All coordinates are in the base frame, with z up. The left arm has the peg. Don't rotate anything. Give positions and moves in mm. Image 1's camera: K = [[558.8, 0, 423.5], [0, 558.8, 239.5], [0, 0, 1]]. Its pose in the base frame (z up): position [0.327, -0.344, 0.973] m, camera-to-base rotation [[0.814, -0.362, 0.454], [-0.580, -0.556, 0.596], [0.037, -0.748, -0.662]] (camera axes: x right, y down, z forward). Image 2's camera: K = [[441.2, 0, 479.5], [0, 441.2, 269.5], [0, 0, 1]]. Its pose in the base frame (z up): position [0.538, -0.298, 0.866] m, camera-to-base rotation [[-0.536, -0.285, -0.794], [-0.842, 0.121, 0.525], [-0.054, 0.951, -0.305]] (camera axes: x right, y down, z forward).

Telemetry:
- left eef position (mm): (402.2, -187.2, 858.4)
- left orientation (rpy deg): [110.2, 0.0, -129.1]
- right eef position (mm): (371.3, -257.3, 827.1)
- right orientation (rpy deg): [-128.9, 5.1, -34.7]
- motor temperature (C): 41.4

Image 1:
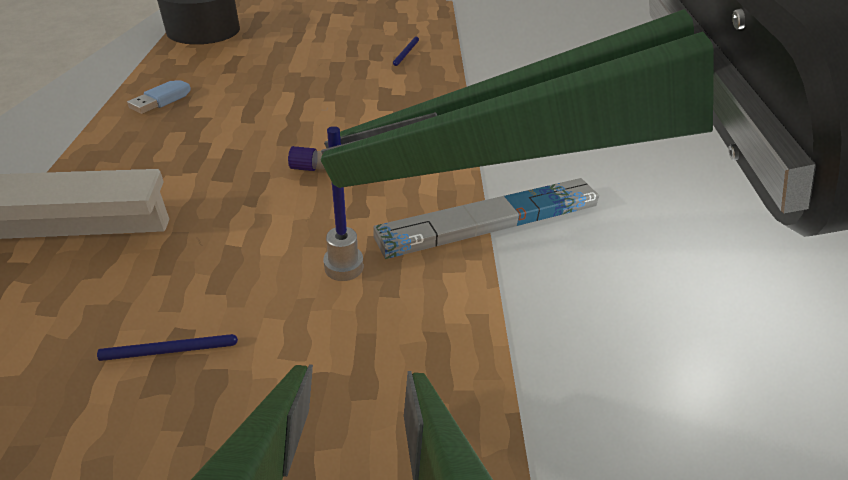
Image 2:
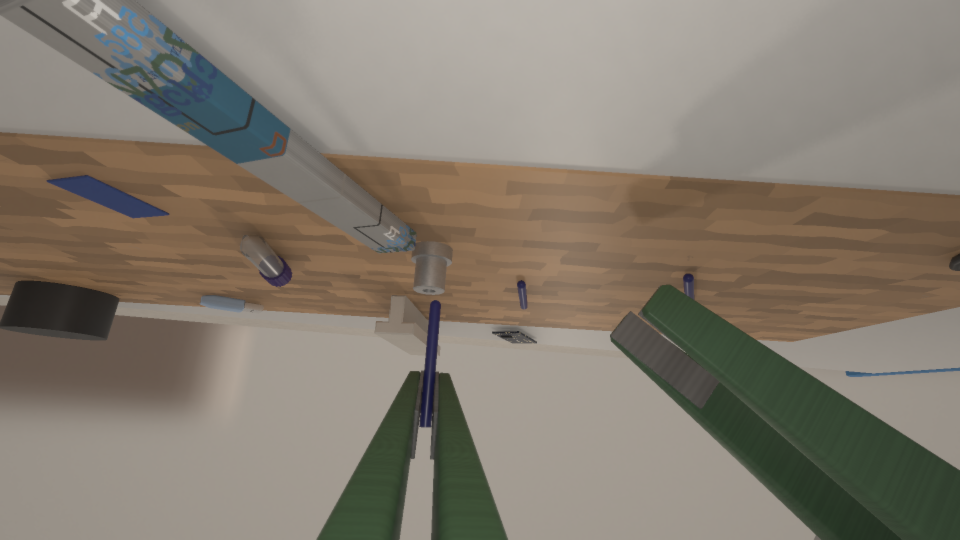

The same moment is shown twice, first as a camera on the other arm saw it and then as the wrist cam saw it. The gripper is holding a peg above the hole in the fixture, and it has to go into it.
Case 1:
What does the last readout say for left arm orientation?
[110.2, 0.0, -129.1]

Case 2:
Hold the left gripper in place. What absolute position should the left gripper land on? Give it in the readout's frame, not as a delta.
(402.2, -187.2, 858.4)
